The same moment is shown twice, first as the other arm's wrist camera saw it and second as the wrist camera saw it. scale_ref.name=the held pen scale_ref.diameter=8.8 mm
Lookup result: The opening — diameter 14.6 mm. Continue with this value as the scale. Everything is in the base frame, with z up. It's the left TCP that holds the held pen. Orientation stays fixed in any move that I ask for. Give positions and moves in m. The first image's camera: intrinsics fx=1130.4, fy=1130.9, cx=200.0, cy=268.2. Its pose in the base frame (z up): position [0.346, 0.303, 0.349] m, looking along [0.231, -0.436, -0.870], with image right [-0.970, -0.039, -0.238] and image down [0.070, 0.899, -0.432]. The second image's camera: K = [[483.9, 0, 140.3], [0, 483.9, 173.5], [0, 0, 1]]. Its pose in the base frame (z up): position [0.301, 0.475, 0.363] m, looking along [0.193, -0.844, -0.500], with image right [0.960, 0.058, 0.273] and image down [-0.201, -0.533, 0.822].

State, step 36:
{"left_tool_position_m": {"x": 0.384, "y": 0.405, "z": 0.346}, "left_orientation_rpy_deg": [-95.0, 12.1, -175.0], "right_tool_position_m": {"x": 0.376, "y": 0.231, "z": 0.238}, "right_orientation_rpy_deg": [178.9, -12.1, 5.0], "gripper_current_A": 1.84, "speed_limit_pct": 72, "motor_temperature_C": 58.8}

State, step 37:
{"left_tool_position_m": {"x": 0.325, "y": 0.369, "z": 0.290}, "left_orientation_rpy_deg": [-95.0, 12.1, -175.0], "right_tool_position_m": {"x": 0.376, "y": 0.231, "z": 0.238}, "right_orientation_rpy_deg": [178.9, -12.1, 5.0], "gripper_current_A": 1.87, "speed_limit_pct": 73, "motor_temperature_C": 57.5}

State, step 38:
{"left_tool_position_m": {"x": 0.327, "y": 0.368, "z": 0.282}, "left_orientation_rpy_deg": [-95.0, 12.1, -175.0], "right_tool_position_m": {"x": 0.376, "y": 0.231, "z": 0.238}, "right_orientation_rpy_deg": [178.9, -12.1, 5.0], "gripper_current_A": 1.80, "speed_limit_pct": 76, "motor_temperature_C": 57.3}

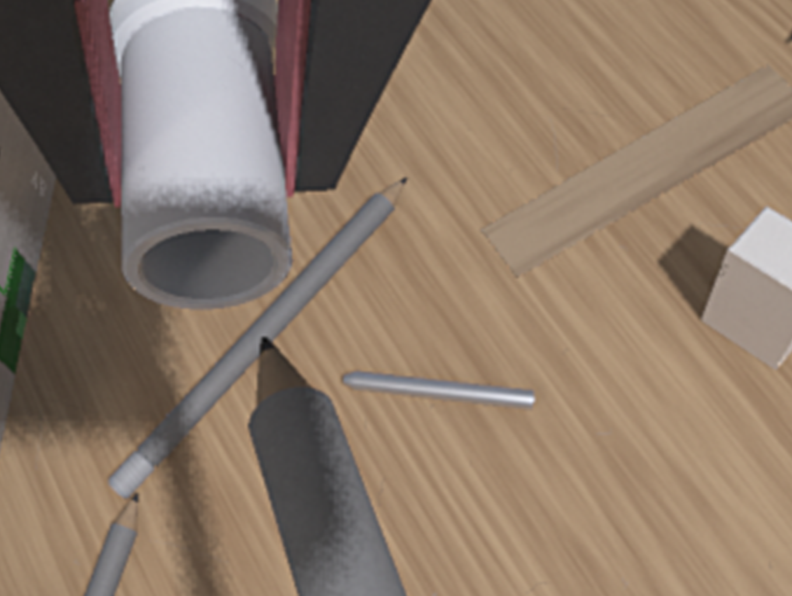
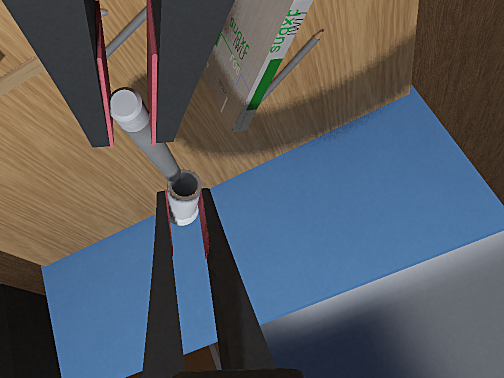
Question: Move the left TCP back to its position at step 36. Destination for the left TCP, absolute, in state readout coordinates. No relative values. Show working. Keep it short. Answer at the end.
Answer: Now at {"x": 0.327, "y": 0.368, "z": 0.282}
Move by {"x": 0.057, "y": 0.037, "z": 0.064}
x: 0.327 + 0.057 = 0.384
y: 0.368 + 0.037 = 0.405
z: 0.282 + 0.064 = 0.346
So: {"x": 0.384, "y": 0.405, "z": 0.346}

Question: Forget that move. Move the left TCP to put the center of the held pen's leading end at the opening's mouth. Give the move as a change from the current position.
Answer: {"x": 0.006, "y": -0.008, "z": 0.002}
